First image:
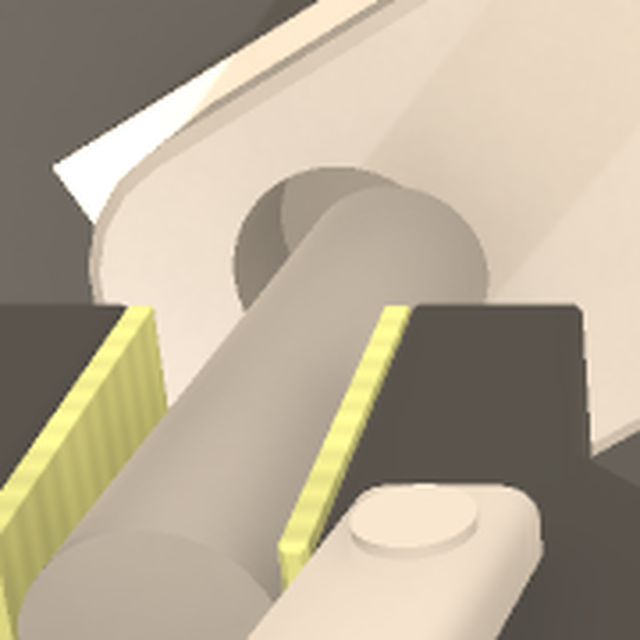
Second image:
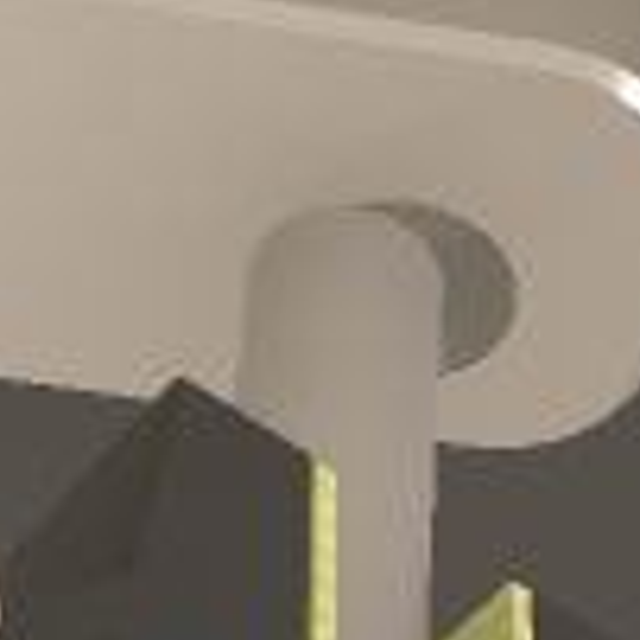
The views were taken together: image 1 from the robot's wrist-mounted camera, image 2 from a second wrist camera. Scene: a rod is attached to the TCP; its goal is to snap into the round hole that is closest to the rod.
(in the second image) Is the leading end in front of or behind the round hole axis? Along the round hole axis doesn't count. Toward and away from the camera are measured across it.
In front

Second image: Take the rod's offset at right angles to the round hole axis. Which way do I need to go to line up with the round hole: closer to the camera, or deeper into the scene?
Deeper into the scene.

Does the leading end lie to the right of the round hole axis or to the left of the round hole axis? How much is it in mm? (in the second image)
Left, 3.1 mm

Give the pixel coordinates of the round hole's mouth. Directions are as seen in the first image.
(344, 274)

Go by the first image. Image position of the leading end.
(396, 274)

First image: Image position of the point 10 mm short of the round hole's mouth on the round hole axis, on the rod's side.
(304, 327)

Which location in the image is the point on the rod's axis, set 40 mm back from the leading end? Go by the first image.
(199, 584)

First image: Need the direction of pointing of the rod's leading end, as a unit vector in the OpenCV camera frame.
[0.01, -0.35, 0.94]

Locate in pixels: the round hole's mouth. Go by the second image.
(399, 293)

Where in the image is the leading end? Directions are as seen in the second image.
(344, 285)

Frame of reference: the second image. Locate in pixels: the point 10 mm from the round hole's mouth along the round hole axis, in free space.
(387, 422)

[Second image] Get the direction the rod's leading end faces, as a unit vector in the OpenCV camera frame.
[0.03, -0.78, 0.63]

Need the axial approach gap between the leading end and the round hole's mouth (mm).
1.5 mm

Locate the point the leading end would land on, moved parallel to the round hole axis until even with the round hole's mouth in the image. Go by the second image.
(346, 267)

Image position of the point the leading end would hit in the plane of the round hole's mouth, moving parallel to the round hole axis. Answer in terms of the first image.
(401, 266)
